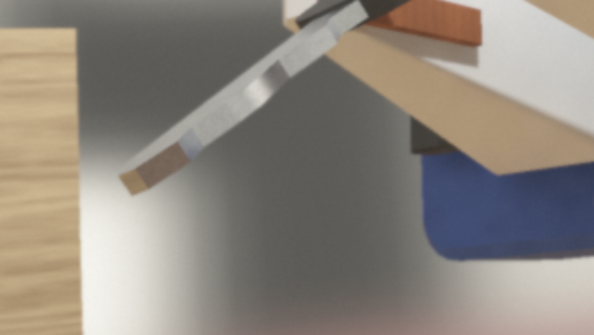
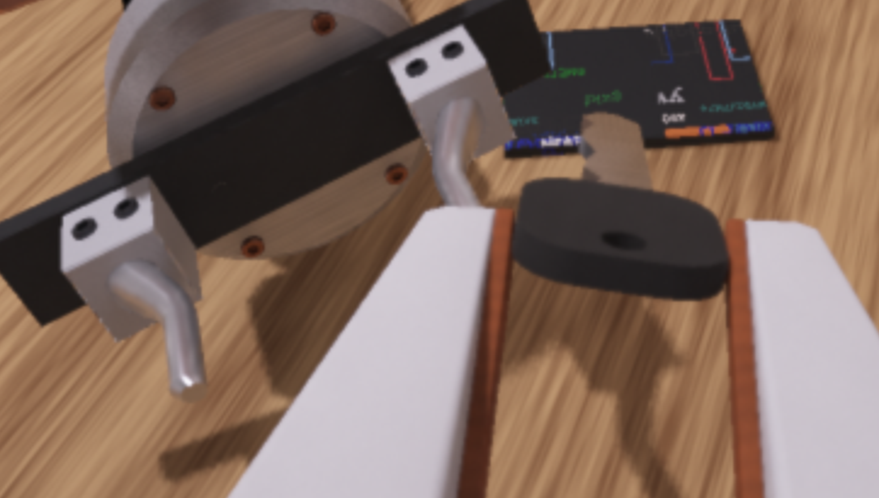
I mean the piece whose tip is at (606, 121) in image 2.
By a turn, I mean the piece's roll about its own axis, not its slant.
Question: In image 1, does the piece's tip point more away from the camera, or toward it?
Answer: Toward
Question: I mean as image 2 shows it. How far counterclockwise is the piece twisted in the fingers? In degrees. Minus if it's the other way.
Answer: -7
